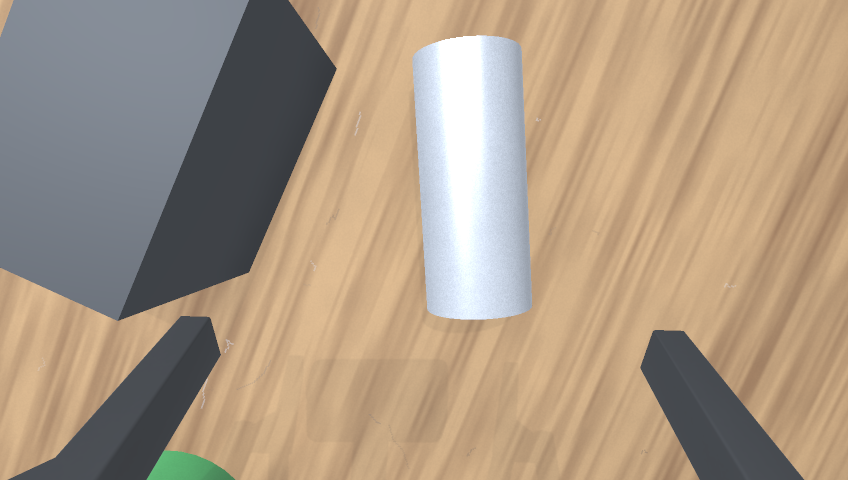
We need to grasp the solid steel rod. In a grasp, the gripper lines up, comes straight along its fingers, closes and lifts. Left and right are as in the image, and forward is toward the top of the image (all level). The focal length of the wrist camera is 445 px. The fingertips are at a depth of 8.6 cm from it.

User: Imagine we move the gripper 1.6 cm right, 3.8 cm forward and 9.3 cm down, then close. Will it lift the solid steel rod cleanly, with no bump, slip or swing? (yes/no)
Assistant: yes

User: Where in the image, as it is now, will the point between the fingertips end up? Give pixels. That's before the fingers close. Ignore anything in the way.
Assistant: [472, 176]

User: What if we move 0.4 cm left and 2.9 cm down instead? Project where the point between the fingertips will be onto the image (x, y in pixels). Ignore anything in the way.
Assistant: [415, 308]

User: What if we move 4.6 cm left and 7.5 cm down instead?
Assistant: [303, 278]
